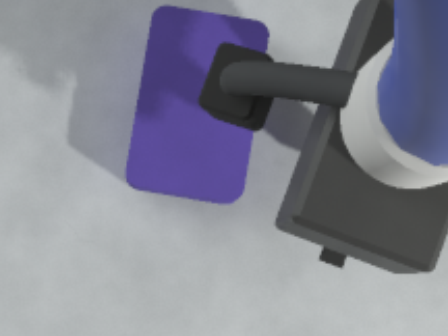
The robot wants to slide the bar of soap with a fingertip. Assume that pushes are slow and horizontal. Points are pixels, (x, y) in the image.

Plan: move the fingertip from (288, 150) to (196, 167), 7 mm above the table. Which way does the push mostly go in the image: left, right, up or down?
left

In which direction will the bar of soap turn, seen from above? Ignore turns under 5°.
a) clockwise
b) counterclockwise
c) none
a
